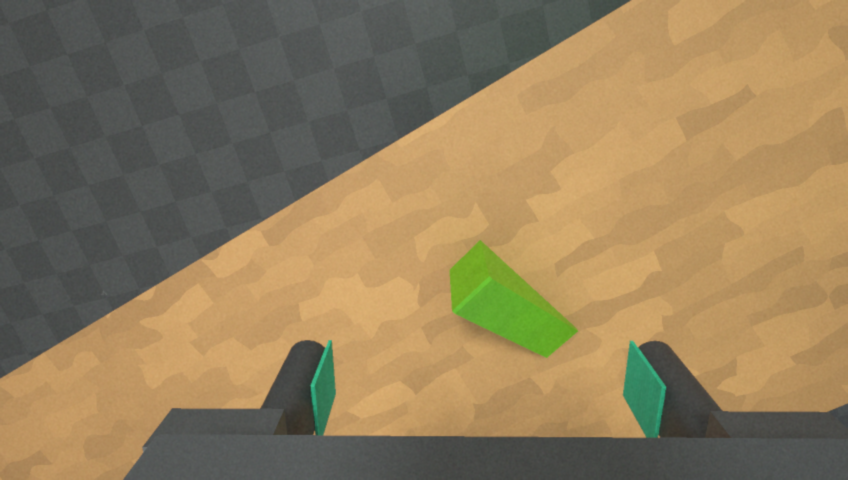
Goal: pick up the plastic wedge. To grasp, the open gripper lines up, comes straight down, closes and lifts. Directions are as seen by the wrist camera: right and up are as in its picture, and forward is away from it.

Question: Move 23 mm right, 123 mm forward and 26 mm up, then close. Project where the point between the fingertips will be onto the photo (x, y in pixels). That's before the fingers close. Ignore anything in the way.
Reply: (500, 250)

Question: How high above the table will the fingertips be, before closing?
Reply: 23 mm

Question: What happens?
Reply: It slips out as the fingers close.

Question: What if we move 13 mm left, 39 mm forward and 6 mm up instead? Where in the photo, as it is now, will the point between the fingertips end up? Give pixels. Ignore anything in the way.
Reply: (424, 319)

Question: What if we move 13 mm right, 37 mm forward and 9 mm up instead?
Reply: (507, 308)

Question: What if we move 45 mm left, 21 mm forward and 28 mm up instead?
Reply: (311, 248)

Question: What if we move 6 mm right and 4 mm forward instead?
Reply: (502, 363)

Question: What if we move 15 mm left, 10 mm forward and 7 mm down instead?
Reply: (417, 383)

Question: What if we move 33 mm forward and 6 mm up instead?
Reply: (467, 320)

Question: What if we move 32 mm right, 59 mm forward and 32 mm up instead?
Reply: (552, 235)
